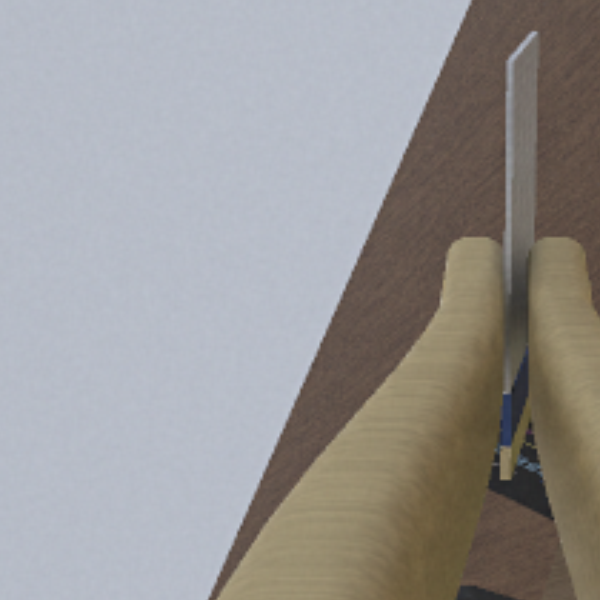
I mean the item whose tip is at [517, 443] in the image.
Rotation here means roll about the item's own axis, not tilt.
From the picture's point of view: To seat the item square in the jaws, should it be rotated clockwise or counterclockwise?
Counterclockwise

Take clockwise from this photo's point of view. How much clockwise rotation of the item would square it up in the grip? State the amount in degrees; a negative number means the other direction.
-9

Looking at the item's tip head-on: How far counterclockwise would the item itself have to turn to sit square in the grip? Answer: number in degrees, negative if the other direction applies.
-9

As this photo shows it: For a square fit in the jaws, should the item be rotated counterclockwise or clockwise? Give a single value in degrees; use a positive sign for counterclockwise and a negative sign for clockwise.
9
